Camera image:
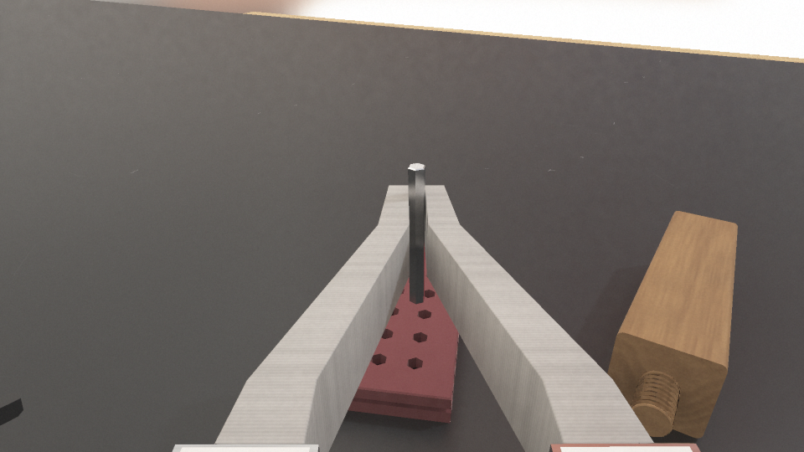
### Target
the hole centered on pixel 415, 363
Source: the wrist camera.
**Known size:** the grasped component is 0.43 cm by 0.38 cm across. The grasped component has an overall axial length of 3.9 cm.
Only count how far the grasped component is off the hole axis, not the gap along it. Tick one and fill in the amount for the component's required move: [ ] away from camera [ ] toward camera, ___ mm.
Toward camera, 3.8 mm
